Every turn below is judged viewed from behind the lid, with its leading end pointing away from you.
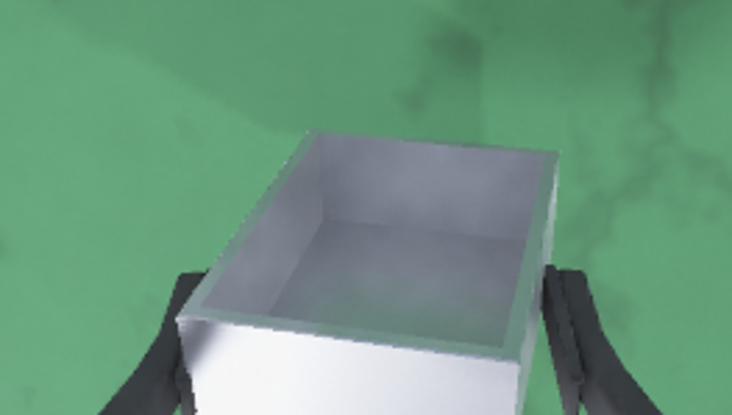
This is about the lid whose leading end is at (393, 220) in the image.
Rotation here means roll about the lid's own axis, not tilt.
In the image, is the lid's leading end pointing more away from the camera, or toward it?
toward

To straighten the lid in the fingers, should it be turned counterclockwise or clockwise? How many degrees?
clockwise, 13 degrees
